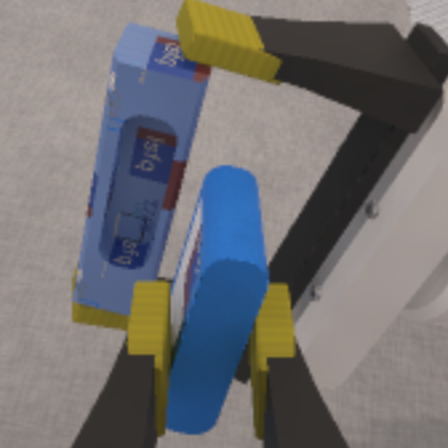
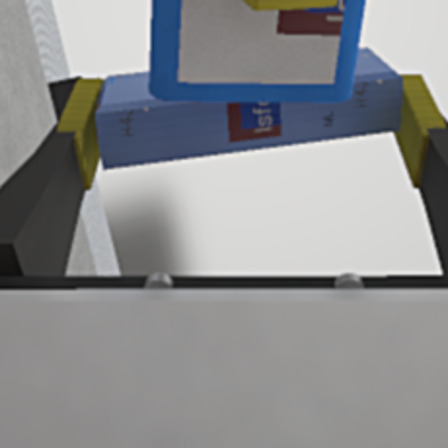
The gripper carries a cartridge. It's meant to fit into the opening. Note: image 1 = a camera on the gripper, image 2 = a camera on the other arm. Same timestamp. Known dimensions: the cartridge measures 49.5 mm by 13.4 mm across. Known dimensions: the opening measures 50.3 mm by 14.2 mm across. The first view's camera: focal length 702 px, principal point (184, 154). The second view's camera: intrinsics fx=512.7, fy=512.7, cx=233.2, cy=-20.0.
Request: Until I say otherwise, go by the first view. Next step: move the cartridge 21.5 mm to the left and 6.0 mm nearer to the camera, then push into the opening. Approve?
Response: Not yet. Swing the cartridge's tail end 4 deg to the left and 7 deg further from the camera, pivoting on its leading end. Then make that move, and guide it straight in.
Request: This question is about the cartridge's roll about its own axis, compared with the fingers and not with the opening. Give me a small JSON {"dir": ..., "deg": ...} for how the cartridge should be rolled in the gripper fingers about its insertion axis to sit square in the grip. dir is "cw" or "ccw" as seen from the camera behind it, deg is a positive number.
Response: {"dir": "ccw", "deg": 14}
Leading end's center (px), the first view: (210, 248)
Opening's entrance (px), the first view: (135, 198)
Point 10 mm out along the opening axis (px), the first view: (127, 222)
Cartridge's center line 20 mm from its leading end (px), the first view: (209, 299)
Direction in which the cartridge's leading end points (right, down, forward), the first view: [0.04, -0.47, 0.88]
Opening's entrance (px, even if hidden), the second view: (258, 72)
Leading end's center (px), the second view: (251, 88)
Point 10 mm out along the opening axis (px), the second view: (256, 40)
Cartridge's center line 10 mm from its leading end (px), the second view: (254, 50)
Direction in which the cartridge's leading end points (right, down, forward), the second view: [-0.07, 0.96, 0.28]
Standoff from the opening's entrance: 5.7 mm
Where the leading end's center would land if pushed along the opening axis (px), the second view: (252, 109)
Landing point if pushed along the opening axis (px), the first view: (212, 234)
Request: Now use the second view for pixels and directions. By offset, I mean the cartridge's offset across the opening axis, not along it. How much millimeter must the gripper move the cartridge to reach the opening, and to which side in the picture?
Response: 2.1 mm to the right
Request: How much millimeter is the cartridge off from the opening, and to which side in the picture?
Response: 2.1 mm to the left
